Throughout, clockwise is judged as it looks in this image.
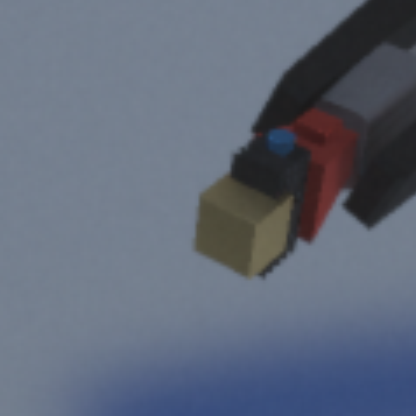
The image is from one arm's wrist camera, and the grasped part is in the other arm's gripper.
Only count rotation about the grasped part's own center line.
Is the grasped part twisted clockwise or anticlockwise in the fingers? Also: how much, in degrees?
anticlockwise, 19.5°
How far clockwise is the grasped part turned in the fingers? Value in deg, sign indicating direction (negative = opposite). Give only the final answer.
-19.5
